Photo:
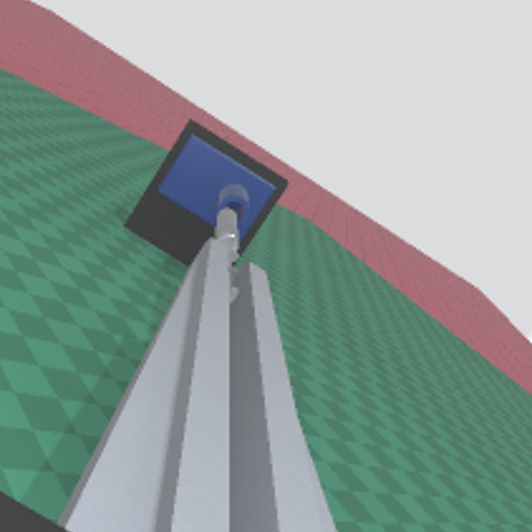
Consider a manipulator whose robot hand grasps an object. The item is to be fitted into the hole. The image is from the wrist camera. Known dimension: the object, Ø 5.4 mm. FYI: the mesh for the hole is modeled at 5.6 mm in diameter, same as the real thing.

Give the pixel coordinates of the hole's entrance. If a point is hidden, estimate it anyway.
[233, 211]
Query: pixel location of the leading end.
[226, 217]
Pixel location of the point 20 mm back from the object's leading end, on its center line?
[226, 233]
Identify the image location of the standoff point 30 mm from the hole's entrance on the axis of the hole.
[234, 234]
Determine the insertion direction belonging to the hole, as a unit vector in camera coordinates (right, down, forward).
[0.05, -0.19, 0.98]
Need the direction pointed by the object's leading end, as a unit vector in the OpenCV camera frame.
[0.05, -0.19, 0.98]
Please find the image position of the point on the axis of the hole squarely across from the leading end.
[234, 215]
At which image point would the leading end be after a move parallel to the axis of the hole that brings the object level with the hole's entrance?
[227, 213]
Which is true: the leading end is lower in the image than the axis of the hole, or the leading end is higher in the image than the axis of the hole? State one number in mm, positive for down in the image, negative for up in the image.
1
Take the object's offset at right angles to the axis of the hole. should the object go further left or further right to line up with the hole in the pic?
further right
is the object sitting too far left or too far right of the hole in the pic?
too far left
